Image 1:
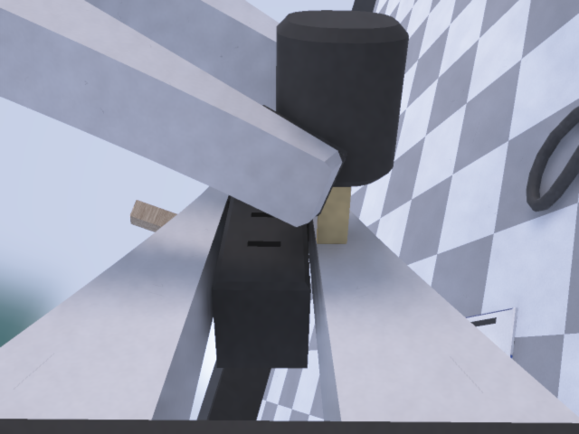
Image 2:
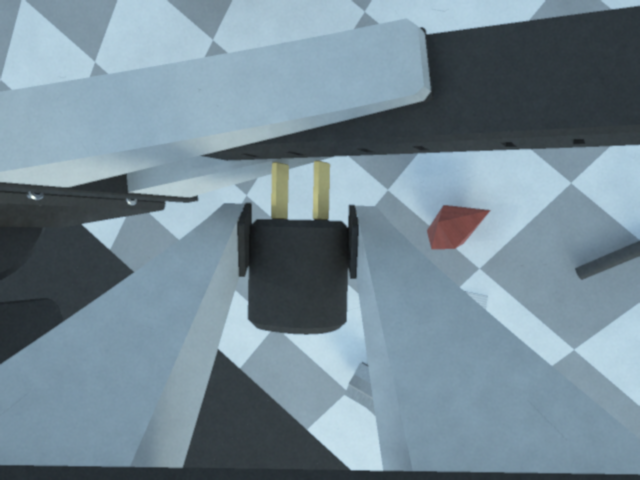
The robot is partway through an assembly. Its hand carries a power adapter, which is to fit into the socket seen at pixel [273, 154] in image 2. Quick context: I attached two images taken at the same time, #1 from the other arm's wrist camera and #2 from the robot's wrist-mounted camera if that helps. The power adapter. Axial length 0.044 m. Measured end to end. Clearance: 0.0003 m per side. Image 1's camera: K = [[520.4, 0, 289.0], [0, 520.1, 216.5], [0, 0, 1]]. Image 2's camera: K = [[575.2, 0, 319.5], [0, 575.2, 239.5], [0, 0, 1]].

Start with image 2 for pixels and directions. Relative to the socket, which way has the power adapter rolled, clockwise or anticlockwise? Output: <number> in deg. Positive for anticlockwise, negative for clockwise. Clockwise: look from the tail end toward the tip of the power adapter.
1
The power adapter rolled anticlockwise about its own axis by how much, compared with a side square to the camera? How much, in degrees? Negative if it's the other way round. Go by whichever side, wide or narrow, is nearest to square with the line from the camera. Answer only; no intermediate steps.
30
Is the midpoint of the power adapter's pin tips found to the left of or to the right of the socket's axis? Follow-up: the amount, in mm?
right, 7.1 mm
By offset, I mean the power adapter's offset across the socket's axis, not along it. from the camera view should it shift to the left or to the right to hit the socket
to the left
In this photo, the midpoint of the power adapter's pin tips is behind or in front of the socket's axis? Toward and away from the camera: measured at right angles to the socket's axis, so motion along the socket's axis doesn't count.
behind
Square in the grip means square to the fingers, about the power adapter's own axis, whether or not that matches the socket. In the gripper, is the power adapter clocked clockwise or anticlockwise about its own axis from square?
anticlockwise
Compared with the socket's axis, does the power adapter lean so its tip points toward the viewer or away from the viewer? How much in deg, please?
0 degrees
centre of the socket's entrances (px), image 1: (265, 228)
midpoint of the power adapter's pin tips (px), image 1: (328, 228)
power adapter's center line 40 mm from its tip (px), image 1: (340, 39)
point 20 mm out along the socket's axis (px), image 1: (264, 143)
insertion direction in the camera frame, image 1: [-0.02, 0.88, 0.48]
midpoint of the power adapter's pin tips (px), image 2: (301, 162)
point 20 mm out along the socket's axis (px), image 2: (271, 236)
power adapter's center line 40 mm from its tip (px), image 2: (297, 313)
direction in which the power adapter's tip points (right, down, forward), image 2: [0.02, -1.00, -0.03]
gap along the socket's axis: 0.4 mm
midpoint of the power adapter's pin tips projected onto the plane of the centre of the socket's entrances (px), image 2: (301, 160)
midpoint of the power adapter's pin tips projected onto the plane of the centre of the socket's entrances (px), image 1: (328, 229)
